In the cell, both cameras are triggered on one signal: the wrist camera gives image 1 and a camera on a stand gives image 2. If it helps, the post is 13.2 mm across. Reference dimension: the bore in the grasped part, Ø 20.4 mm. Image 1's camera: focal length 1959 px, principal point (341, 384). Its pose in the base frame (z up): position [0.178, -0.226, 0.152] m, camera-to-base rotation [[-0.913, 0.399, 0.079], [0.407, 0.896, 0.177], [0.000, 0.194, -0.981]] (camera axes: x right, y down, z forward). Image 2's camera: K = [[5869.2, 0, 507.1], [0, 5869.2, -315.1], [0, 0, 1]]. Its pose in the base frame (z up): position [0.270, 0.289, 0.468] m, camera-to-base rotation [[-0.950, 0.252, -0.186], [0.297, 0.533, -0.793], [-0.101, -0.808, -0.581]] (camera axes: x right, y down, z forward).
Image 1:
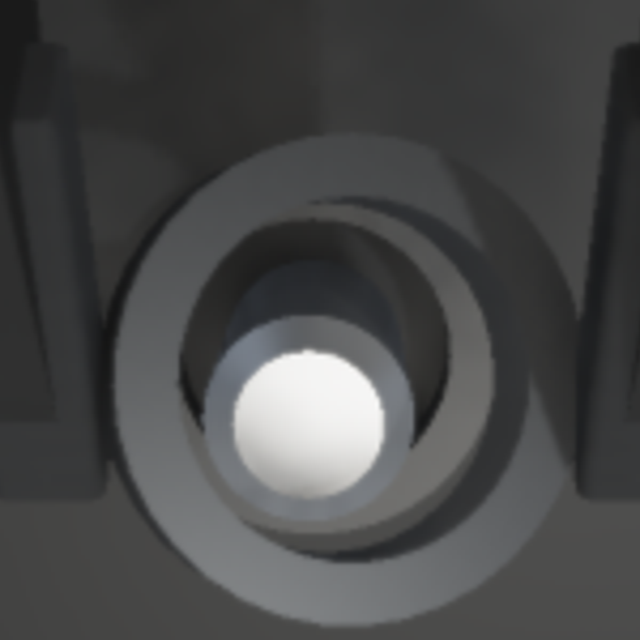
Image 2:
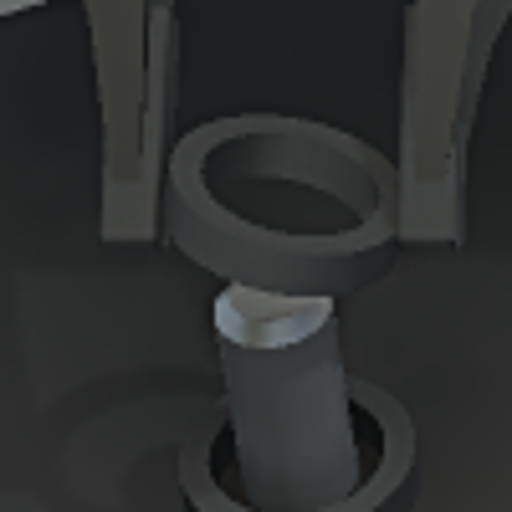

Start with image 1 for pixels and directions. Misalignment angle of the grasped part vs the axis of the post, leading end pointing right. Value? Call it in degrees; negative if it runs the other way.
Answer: -16

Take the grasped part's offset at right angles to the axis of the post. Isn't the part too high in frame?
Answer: Yes

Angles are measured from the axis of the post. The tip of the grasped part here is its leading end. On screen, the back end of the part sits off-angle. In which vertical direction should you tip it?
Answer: Down

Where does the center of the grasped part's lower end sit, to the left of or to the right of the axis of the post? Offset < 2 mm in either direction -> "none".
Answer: none

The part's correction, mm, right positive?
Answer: -1.3 mm
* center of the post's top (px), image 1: (308, 426)
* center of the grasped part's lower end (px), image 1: (329, 378)
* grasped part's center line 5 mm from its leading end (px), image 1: (353, 379)
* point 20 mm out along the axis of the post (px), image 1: (301, 509)
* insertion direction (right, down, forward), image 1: [0.00, -0.19, 0.98]
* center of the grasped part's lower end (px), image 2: (281, 227)
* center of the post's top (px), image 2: (270, 294)
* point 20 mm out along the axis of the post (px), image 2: (247, 158)
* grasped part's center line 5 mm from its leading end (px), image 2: (289, 190)
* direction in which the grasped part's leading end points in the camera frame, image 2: [-0.20, 0.87, 0.46]
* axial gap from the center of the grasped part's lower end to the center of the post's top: 6.1 mm
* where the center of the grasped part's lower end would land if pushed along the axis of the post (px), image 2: (287, 269)
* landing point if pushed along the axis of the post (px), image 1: (329, 358)
